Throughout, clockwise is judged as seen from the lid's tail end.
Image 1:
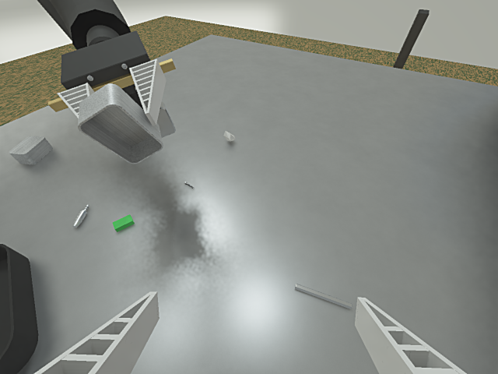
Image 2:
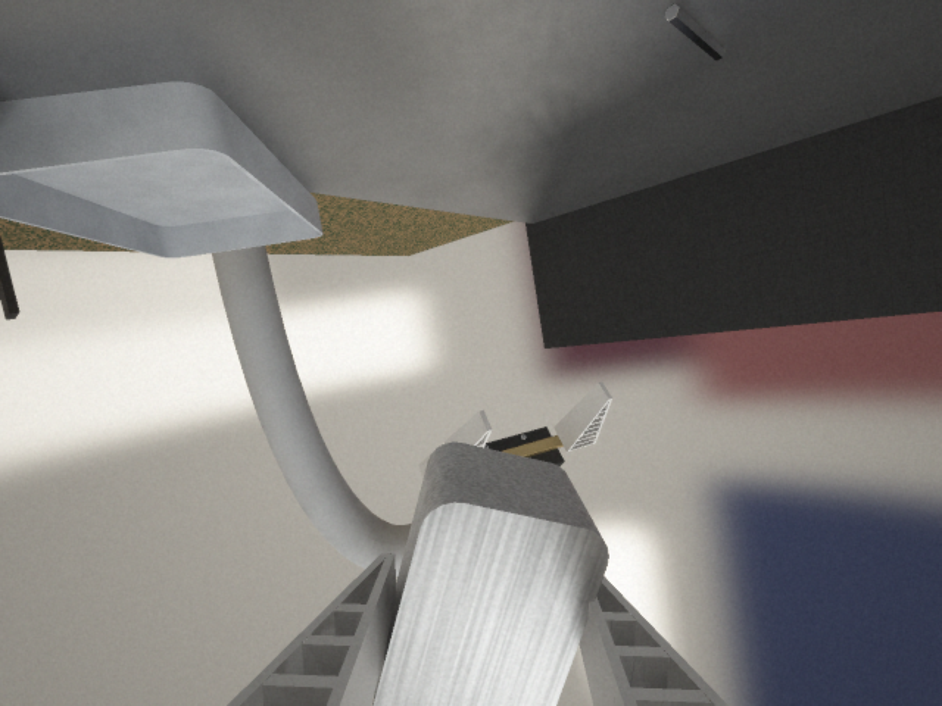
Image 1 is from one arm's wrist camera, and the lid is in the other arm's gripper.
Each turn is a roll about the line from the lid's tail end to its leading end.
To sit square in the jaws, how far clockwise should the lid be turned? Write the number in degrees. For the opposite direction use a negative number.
-15

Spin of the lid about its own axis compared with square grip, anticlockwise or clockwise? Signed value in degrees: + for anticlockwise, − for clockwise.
-15

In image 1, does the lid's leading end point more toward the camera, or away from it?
toward
